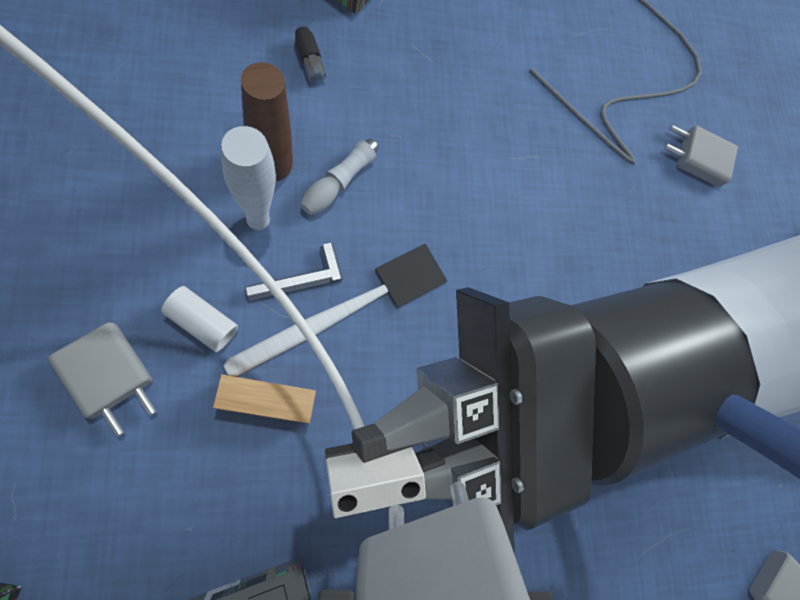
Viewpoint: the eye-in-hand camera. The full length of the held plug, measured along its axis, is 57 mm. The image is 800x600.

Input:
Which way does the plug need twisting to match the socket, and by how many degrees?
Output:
Clockwise, 16.5°
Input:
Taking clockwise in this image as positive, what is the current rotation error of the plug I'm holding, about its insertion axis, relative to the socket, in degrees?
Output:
-16.5°
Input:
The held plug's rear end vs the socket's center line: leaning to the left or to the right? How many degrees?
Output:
9.5° left
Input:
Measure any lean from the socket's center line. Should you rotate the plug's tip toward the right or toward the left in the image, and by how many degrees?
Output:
Toward the left, 9.5°
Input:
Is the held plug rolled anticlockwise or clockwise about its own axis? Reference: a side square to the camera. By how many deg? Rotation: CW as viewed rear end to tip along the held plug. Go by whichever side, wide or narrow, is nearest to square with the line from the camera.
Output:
14.8° anticlockwise
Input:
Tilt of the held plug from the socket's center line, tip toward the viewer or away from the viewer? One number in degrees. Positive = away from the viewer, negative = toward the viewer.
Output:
6.9
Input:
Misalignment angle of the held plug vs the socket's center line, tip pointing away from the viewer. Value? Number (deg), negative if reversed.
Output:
6.9
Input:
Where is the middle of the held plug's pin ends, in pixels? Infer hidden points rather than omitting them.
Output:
[426, 498]
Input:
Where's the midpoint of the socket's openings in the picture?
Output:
[379, 496]
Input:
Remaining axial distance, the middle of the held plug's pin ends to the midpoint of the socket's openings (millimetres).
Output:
6 mm
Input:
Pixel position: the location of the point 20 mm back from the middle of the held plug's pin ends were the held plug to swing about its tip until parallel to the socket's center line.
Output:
[447, 549]
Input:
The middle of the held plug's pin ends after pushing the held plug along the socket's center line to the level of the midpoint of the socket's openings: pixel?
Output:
[421, 487]
